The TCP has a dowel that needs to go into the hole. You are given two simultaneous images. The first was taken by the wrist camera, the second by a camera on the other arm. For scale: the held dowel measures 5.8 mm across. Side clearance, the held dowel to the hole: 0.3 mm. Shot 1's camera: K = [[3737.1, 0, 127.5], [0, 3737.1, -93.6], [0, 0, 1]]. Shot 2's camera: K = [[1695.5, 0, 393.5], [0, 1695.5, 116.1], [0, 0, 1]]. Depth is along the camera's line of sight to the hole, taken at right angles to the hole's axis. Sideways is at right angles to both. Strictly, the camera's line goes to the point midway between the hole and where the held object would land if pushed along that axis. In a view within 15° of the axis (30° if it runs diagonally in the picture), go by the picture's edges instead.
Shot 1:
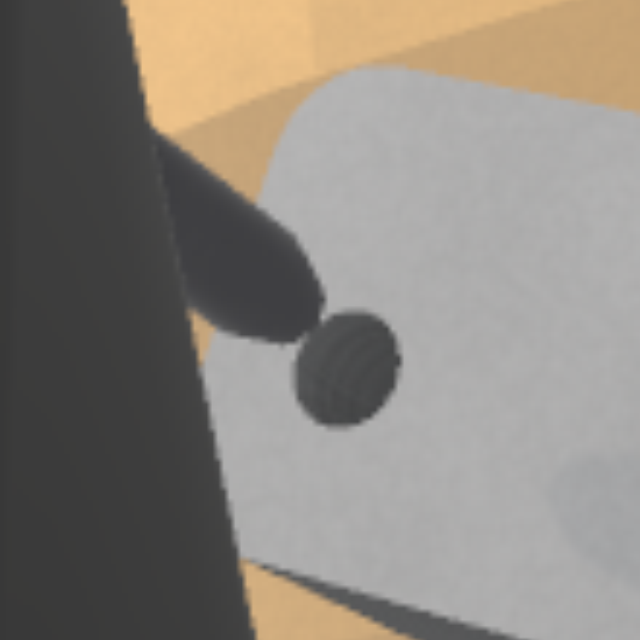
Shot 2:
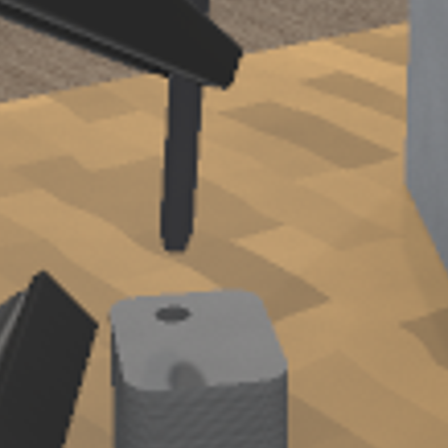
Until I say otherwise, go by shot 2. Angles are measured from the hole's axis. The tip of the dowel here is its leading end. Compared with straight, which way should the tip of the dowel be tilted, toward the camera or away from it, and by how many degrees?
Away from the camera, 6.1°
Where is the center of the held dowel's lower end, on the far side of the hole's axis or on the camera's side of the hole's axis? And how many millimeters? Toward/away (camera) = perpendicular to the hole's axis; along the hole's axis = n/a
Camera's side, 5.1 mm
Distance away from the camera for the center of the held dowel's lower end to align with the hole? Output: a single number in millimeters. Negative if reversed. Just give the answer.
5.1
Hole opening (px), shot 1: (346, 369)
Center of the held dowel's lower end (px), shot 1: (291, 307)
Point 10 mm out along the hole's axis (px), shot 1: (252, 314)
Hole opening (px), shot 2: (172, 314)
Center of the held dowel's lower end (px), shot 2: (175, 249)
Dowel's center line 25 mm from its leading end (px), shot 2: (184, 108)
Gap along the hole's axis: 14.7 mm
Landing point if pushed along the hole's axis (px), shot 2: (176, 326)
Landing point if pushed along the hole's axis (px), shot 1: (428, 389)
